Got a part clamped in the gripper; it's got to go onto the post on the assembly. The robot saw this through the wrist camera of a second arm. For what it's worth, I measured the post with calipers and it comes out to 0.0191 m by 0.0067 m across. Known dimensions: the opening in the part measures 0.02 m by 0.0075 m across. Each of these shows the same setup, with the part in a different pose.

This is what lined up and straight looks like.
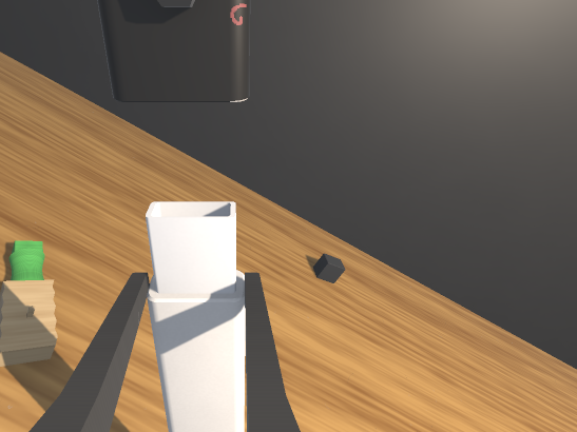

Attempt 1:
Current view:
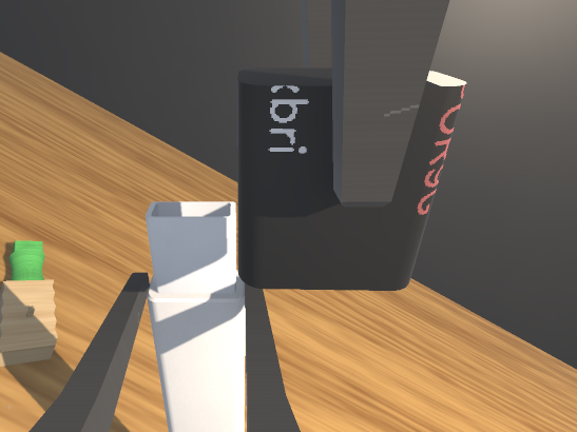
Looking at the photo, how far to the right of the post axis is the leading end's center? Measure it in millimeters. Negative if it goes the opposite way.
22.6
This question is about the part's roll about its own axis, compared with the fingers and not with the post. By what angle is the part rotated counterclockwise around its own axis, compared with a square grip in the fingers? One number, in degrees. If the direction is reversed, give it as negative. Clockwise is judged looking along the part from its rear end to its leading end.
0
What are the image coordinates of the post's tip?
(191, 209)
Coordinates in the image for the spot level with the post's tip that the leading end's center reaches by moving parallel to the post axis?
(315, 287)

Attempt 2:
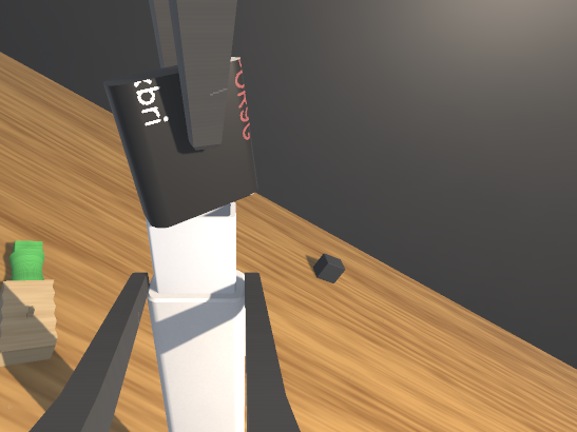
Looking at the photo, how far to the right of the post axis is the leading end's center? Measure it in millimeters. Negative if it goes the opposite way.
2.3
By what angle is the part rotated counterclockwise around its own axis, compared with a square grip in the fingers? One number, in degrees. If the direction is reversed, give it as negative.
7
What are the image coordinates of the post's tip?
(191, 209)
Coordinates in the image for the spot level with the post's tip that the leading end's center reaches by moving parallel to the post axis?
(202, 209)

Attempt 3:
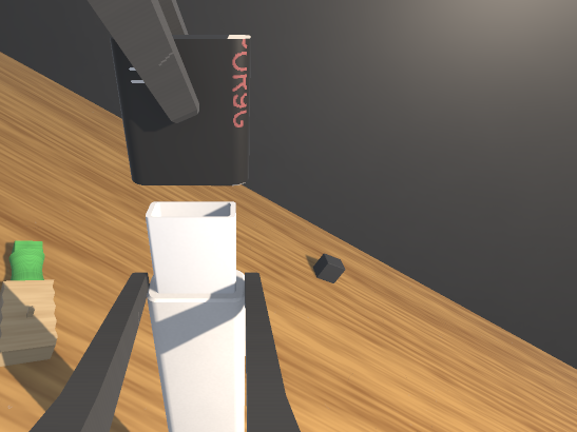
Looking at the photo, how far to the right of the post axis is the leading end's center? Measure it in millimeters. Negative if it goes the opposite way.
0.6
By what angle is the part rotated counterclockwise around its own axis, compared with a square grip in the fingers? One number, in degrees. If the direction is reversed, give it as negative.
0
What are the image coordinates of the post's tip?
(191, 209)
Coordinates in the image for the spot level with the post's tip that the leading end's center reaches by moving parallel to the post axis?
(194, 203)

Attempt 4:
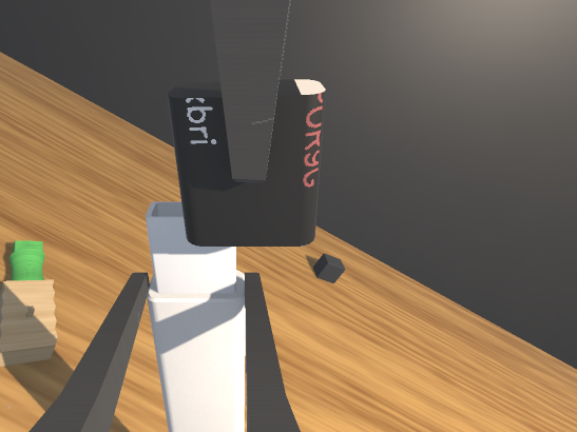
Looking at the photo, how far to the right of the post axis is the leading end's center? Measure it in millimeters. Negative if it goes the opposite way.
11.9
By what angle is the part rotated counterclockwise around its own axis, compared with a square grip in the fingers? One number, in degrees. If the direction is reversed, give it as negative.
5
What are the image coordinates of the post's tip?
(191, 209)
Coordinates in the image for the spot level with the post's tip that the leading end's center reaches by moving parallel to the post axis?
(250, 231)

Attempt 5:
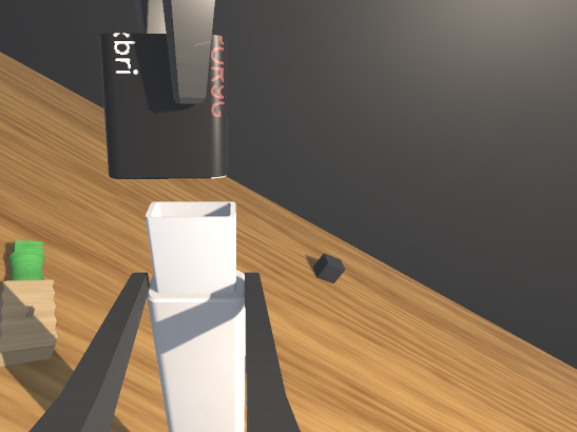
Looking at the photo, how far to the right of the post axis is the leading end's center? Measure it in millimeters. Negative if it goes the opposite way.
-3.9
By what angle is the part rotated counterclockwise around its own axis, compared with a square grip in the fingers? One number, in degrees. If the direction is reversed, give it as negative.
-24
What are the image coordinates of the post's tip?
(191, 209)
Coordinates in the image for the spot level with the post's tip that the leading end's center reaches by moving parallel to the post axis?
(173, 203)

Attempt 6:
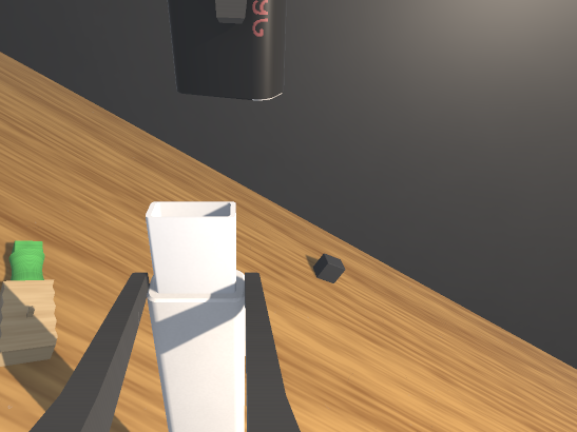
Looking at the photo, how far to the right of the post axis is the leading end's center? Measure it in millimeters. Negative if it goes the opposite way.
9.2
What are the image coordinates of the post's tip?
(191, 209)
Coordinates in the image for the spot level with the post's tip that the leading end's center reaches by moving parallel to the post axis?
(230, 179)

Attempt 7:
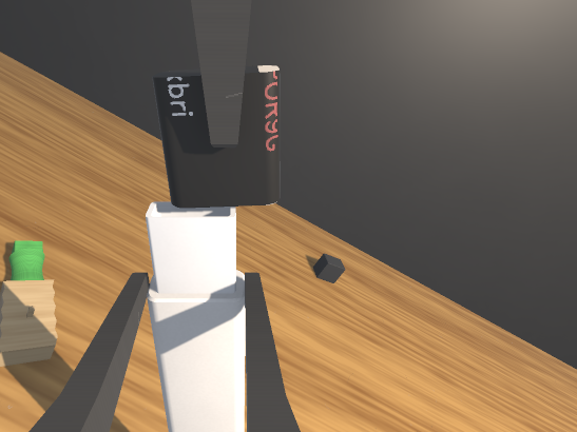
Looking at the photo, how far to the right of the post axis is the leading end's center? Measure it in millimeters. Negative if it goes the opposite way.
7.8
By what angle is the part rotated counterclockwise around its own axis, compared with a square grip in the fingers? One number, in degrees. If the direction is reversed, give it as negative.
0
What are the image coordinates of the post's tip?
(191, 209)
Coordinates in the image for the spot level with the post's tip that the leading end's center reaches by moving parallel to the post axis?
(226, 199)
